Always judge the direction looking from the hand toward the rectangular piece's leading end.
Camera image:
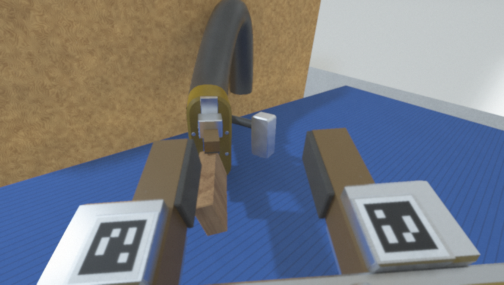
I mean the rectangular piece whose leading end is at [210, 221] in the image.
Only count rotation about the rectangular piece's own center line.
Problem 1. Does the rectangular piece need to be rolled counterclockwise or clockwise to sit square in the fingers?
Counterclockwise
